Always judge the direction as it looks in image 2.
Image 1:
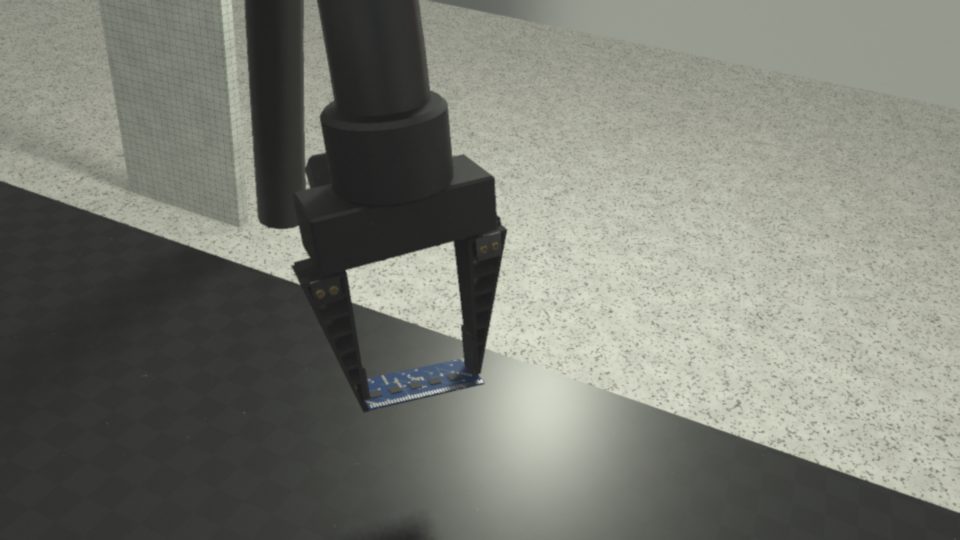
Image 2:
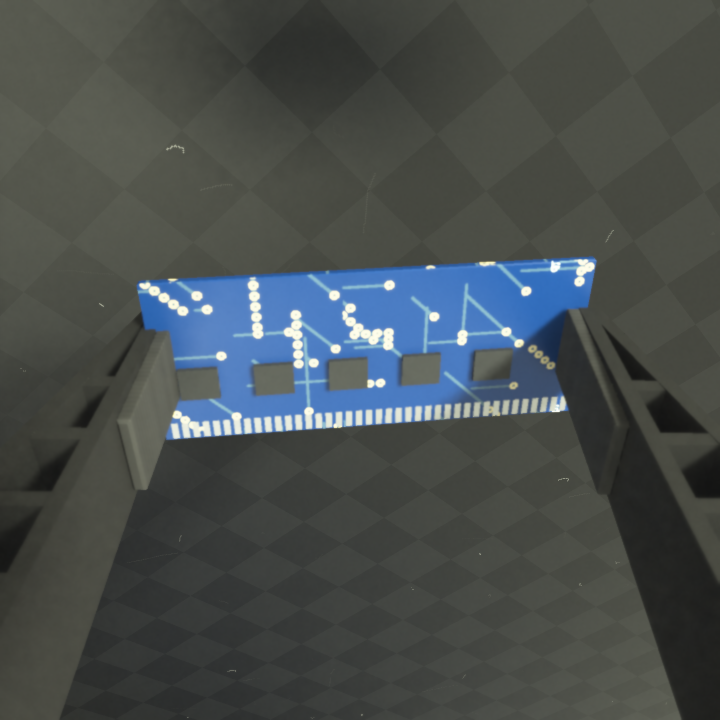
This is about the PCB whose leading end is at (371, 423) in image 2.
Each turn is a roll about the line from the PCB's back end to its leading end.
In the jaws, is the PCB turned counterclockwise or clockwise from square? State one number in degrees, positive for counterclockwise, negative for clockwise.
7

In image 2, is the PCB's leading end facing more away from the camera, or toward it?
away
